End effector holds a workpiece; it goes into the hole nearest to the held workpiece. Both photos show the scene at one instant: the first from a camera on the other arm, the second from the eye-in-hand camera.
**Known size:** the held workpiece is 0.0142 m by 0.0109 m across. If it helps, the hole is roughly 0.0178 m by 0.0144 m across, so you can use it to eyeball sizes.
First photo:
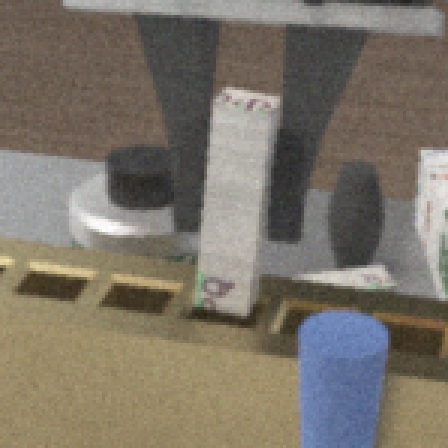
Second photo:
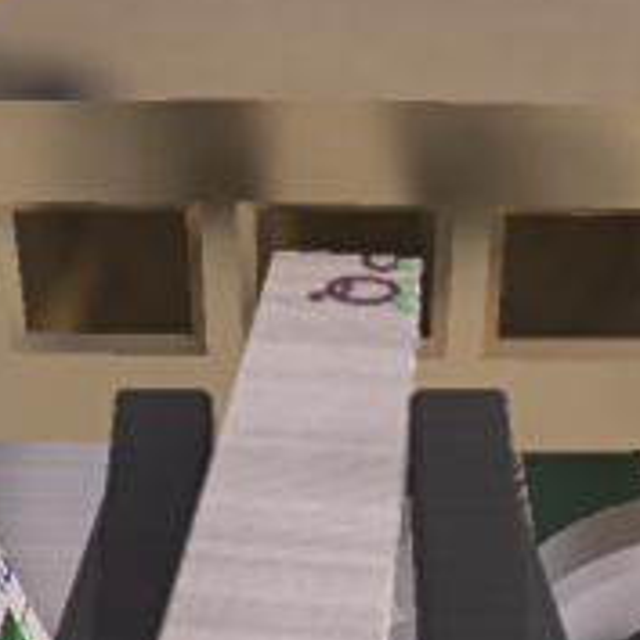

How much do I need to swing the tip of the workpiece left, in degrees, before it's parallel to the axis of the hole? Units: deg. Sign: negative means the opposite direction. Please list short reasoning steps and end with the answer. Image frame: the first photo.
Tip at (226, 300)
50 mm back along its center line: (245, 128)
If it were straight, that would be at (228, 127)
The difference has a component of 17.0 px right
At about 4.05 px/mm, that's 17.0 / 4.05 = 4.2 mm
Its rear end leans asin(4.2 / 50) = 5° that way, so its tip points left
Final answer: -5
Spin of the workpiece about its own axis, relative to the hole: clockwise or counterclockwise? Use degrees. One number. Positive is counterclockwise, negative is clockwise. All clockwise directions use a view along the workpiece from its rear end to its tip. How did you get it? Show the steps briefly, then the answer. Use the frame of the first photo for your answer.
Across its tip, its midline runs from (200, 295) to (251, 306)
Matched to the hole, that would run from (200, 295) to (251, 306)
So it's rolled about 0°
Final answer: 0
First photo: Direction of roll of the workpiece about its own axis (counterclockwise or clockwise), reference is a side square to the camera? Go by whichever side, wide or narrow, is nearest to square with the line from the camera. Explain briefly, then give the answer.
Across its tip, its midline runs from (200, 295) to (251, 306)
Square to the camera, that would run from (199, 298) to (252, 303)
So it's rolled about 12° clockwise
Final answer: Clockwise
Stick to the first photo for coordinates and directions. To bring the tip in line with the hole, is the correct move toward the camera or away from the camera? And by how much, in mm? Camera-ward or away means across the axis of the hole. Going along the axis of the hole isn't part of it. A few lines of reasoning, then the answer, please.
The first photo: tip at (226, 300), hole at (225, 306)
The second photo: tip at (347, 302), hole at (345, 283)
Let g be the gap along the axis, d the offset away from the first photo's camera, and s the offset to the right in the first photo
s ≈ 0.2 mm
In the first photo it looks 1.6 mm out along the axis: 0.86 g + 0.52 d = 1.6
In the second photo it looks 1.8 mm out along the axis: 0.48 g + 0.84 d + 0.24 s = 1.8
Solving: g = 0.9 mm, d = 1.6 mm
Final answer: 1.6 mm toward
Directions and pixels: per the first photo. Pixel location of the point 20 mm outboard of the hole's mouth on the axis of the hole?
(226, 240)
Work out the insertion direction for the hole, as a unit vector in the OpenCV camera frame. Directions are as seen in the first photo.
[-0.04, 0.89, 0.46]
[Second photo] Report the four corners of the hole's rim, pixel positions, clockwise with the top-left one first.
(253, 217), (437, 219), (431, 346), (257, 344)
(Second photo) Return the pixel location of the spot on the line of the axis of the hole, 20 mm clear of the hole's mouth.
(342, 394)
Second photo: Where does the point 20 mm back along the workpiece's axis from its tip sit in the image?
(325, 418)
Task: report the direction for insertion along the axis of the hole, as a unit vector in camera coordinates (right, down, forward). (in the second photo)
[0.03, -0.48, 0.87]
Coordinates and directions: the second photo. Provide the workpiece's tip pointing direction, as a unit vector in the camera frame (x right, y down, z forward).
[0.12, -0.50, 0.86]
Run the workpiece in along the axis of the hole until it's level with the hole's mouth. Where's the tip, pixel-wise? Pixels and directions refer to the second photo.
(347, 298)
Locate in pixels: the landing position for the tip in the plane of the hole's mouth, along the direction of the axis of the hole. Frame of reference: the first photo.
(225, 303)
